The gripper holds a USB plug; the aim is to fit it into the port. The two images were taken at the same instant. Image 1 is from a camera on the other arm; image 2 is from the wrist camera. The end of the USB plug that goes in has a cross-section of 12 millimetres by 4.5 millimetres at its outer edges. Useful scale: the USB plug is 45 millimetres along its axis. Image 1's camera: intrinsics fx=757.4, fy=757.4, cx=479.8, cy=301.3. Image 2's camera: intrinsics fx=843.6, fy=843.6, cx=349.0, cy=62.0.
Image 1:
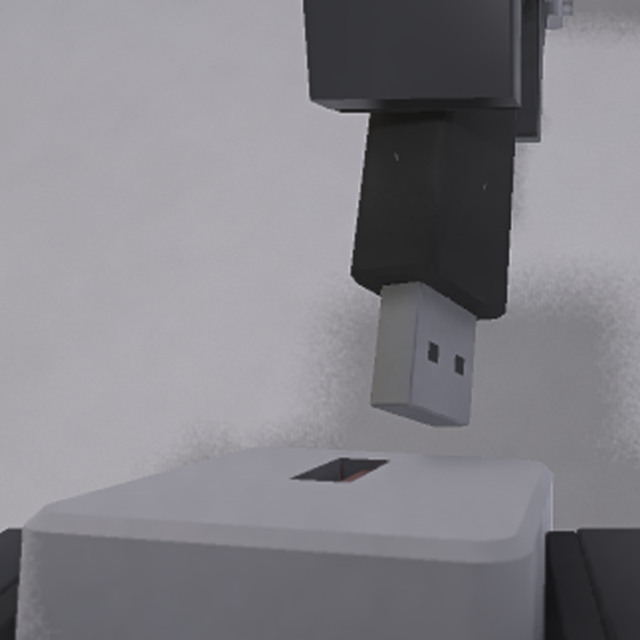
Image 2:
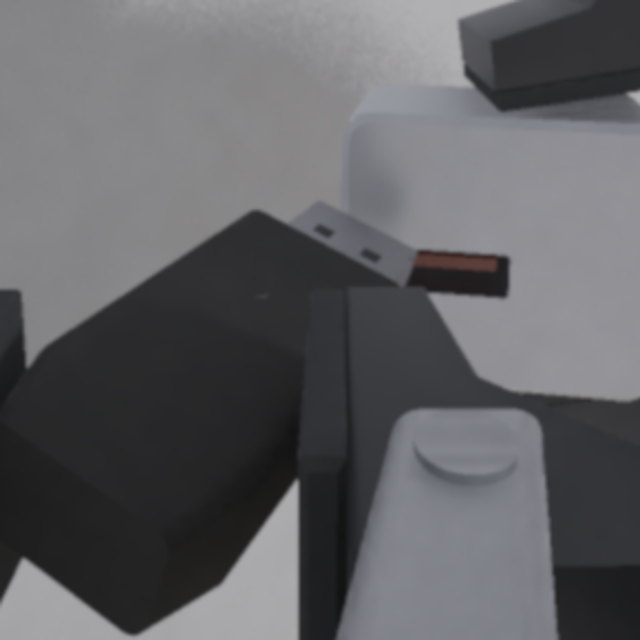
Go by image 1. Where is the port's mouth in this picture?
[344, 469]
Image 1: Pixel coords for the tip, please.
[422, 417]
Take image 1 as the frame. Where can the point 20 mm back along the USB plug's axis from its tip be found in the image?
[438, 227]
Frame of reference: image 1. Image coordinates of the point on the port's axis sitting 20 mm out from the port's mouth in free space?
[354, 237]
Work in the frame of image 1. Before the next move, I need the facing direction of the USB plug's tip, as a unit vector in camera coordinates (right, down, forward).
[-0.06, 0.95, -0.30]
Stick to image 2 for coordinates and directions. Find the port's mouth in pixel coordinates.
[451, 273]
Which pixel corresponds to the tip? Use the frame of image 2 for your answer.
[361, 241]
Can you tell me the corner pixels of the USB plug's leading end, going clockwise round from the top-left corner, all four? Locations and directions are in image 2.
[319, 198], [419, 249], [405, 285], [306, 233]
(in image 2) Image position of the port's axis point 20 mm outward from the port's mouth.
[442, 370]
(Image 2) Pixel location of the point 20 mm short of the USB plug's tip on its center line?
[272, 326]
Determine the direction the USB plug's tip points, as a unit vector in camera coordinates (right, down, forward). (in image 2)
[0.39, -0.17, 0.91]
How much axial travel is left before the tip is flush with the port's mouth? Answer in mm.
3.8 mm
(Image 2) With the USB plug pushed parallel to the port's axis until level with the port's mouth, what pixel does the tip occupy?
[366, 228]
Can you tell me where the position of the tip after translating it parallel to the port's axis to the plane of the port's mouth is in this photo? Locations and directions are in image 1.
[420, 457]
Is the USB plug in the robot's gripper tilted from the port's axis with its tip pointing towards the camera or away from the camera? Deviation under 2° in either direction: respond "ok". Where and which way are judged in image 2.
Towards
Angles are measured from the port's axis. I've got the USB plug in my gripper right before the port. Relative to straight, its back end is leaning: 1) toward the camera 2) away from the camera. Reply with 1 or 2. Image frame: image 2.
2
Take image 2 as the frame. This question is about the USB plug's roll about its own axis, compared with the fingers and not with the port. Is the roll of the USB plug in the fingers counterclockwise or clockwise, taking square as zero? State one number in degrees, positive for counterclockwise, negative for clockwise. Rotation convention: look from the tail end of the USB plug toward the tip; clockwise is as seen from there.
-18.9
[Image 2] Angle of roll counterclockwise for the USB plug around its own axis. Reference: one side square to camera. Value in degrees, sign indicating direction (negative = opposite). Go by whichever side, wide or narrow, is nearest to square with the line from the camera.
22.9
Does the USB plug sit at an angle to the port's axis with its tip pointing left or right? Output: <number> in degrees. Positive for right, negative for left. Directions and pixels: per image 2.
13.8
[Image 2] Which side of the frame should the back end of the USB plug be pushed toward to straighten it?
Right
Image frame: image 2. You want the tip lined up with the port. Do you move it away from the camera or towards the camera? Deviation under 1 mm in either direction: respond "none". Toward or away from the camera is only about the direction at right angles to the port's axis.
Away
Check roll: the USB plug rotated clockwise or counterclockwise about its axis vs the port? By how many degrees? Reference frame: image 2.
18.9° clockwise
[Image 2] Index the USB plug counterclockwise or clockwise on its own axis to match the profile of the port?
Counterclockwise
